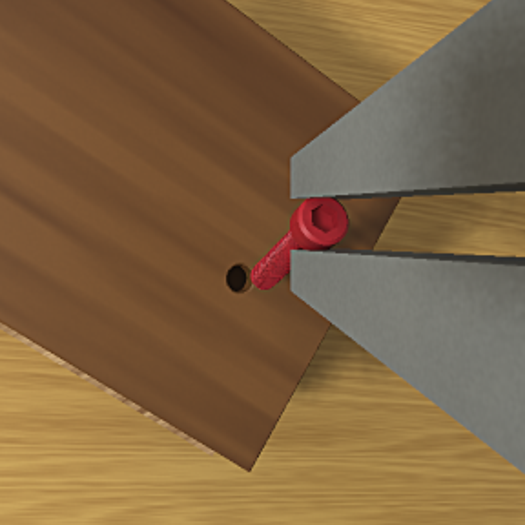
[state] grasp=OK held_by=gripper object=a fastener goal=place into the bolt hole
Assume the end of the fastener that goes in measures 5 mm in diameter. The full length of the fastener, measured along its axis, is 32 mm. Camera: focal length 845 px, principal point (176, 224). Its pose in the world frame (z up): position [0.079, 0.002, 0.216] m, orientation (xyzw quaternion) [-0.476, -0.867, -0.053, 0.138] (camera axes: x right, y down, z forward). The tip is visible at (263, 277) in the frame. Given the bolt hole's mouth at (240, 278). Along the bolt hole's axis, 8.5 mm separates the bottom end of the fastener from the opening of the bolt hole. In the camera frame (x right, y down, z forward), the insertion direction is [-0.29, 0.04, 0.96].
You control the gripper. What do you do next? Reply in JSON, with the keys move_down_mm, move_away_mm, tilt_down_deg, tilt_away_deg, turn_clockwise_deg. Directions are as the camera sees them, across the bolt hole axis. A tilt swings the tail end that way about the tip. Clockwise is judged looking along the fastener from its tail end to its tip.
{"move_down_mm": 0.5, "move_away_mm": -1.0, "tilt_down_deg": 16, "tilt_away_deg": 7, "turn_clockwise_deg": 0}
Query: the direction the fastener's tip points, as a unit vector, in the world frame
[0.19, 0.24, -0.95]
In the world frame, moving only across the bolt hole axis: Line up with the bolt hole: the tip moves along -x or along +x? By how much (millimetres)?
+x, 0.9 mm
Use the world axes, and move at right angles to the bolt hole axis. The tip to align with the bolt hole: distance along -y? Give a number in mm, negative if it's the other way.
0.6
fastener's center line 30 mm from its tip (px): (320, 222)
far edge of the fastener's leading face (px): (276, 277)
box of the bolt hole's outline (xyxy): [227, 264, 253, 292]
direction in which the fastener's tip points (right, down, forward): [-0.18, 0.32, 0.93]
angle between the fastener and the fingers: 21.1°
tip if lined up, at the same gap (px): (258, 279)
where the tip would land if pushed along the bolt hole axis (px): (245, 276)
